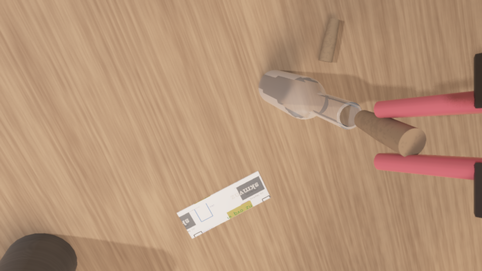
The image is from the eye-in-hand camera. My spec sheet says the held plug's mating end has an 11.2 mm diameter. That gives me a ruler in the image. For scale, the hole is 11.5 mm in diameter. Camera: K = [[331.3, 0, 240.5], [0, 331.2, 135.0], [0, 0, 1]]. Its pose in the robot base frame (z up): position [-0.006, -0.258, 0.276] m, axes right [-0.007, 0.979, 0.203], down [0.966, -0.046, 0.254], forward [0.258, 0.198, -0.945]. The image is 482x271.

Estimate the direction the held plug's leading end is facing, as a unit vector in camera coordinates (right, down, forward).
[-0.21, -0.31, 0.93]
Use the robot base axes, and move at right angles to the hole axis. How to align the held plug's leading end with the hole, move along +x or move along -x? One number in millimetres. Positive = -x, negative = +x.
-0.4
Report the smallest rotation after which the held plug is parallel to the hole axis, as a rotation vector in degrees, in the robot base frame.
[0, -3, 0]
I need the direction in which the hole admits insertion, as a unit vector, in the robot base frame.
[0.00, 0.00, -1.00]
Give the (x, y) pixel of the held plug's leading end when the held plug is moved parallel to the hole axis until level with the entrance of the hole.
(352,115)
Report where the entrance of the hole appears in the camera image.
(350,116)
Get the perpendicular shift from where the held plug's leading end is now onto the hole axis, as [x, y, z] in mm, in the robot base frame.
[0.4, -1.3, 0.0]
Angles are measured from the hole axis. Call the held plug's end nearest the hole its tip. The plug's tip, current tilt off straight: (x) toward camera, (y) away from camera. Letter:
x
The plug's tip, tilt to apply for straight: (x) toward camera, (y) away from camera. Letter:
y
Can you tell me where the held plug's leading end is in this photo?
(362,118)
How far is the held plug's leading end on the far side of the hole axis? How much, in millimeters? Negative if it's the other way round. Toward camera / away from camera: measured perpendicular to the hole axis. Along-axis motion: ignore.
+1.1
